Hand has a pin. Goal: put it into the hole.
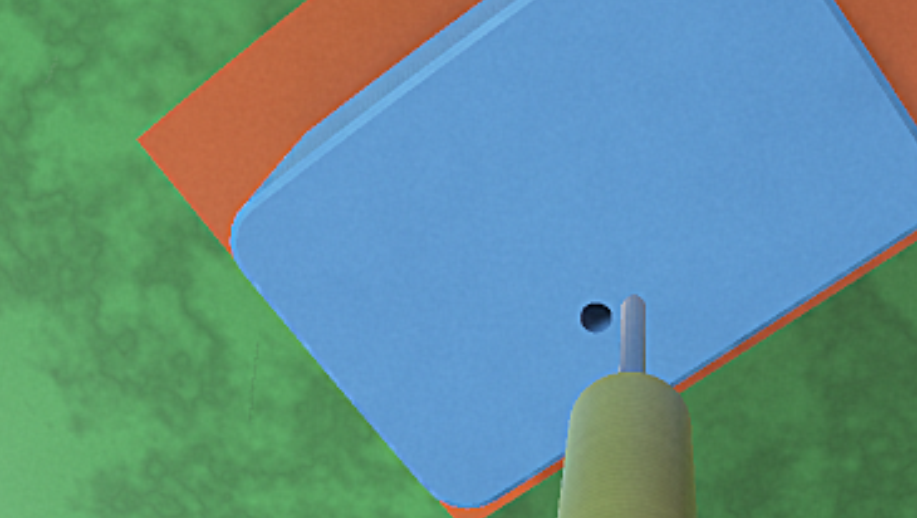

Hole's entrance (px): [596, 317]
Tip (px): [634, 295]
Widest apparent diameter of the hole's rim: 32 px
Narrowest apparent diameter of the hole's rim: 30 px
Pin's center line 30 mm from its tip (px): [630, 433]
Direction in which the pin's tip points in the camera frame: [0.03, -0.39, 0.92]

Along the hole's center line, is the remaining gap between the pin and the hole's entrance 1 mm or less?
No
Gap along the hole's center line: 15.3 mm
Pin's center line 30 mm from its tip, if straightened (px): [638, 441]
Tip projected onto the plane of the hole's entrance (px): [632, 242]
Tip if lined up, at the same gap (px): [593, 377]

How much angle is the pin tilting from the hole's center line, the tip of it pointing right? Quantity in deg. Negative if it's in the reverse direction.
1.2

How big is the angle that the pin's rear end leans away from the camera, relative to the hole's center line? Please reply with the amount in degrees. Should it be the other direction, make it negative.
-1.2

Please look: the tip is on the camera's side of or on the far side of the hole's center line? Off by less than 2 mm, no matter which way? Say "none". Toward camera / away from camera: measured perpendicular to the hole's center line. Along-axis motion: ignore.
Camera's side

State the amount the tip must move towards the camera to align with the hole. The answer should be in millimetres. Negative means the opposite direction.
-8.3

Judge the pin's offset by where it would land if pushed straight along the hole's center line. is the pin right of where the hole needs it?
yes

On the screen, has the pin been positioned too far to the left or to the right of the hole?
It has been positioned too far to the right.
